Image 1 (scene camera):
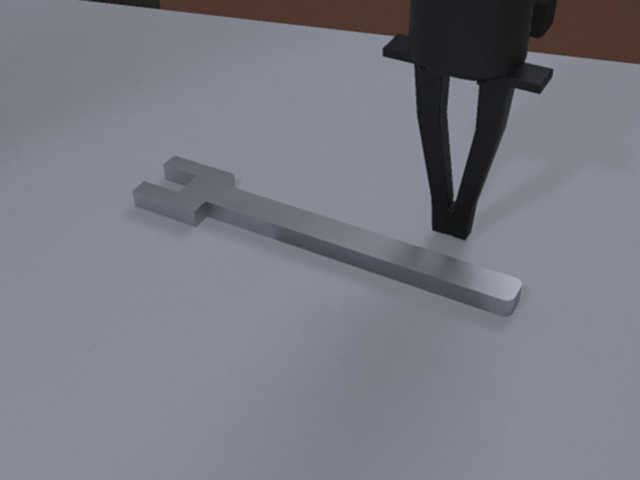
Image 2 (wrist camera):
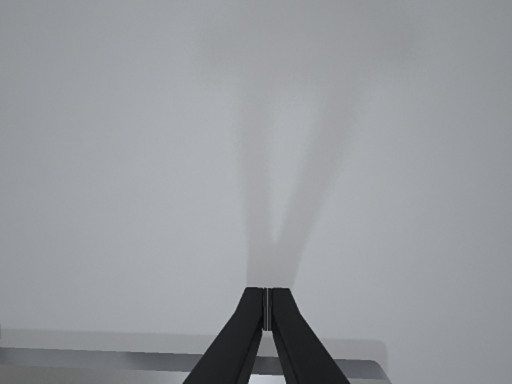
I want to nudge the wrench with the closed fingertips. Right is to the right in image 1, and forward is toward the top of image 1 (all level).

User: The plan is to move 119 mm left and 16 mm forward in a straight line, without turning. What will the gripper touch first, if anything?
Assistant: The wrench
